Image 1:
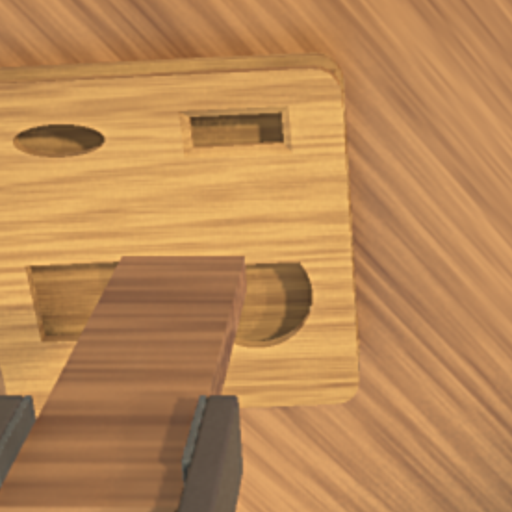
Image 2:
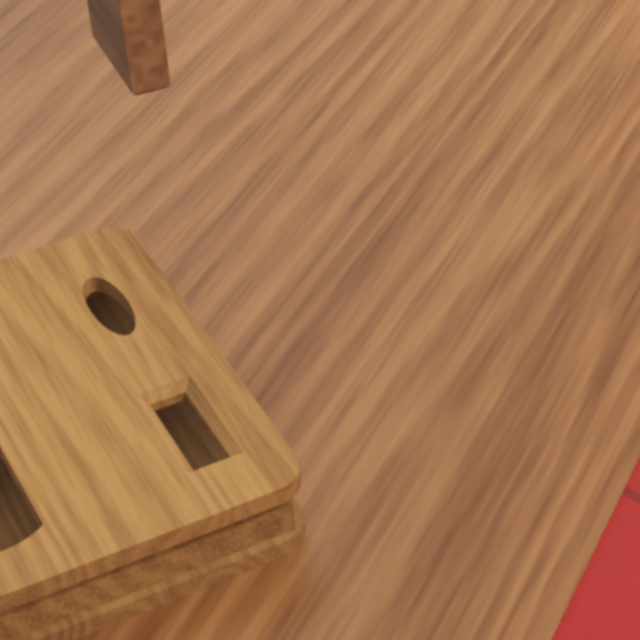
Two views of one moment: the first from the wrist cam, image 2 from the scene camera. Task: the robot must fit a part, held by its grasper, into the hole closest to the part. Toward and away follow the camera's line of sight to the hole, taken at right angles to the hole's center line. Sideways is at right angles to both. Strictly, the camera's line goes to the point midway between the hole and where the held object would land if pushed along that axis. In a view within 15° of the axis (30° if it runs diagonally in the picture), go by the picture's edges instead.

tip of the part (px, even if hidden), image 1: (185, 271)
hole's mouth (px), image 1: (235, 132)
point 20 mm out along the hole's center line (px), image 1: (226, 157)
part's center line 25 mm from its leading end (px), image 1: (161, 334)
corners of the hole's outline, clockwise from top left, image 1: (187, 119), (280, 114), (283, 146), (191, 150)
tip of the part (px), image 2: (131, 64)
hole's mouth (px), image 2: (188, 423)
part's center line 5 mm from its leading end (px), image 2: (127, 38)
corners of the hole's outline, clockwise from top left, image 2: (148, 397), (184, 384), (229, 449), (192, 463)
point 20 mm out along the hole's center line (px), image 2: (177, 345)
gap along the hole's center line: 83 mm
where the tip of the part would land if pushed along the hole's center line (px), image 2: (183, 424)
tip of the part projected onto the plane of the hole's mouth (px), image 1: (236, 137)
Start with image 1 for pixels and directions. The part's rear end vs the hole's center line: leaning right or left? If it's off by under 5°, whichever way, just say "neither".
neither
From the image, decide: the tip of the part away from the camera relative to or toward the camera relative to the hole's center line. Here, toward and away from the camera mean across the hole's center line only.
away
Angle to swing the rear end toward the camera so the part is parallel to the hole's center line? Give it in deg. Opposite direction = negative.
0
